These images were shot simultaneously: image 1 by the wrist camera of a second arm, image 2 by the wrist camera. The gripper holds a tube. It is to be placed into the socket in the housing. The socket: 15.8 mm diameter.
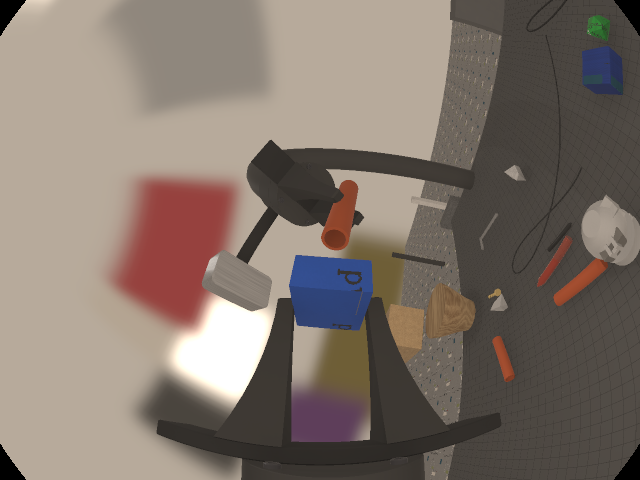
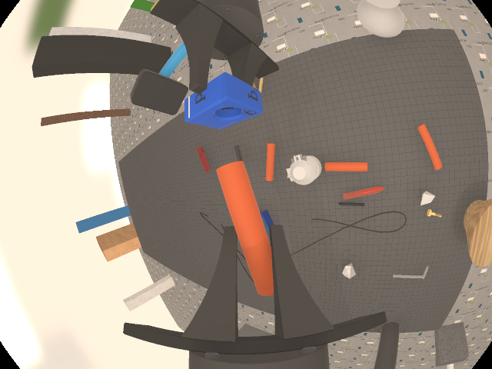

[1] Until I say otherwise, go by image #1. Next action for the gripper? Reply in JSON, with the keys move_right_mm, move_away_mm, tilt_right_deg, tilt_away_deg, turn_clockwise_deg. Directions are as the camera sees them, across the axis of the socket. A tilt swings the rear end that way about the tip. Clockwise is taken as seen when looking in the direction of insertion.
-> {"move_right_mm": -0.3, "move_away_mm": 2.6, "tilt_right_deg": -6, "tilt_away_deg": -11, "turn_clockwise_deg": 0}
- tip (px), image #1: (334, 239)
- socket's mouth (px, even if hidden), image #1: (330, 287)
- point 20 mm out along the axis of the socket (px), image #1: (333, 255)
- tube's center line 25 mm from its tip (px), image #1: (341, 217)
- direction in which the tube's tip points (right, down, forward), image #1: [-0.21, 0.55, -0.81]
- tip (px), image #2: (229, 166)
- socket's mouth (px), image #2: (228, 114)
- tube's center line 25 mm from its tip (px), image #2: (243, 209)
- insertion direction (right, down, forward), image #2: [-0.09, -1.00, 0.02]
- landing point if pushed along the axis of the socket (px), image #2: (225, 115)
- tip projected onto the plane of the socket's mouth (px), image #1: (331, 284)

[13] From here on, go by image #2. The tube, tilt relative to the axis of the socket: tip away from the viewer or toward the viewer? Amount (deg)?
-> 3° away
